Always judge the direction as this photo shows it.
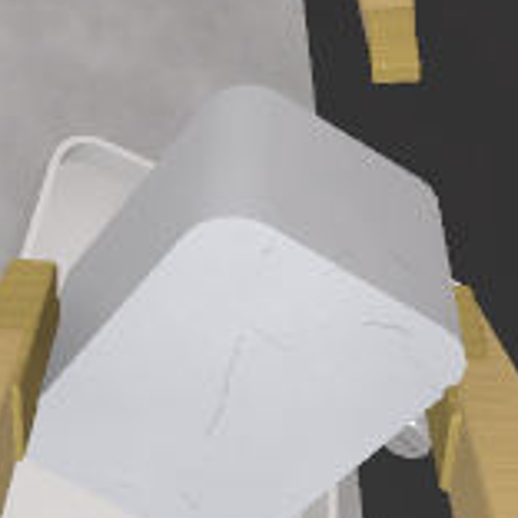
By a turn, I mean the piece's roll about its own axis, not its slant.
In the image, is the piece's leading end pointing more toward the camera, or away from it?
away
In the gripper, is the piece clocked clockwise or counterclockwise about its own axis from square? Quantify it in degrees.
32° clockwise
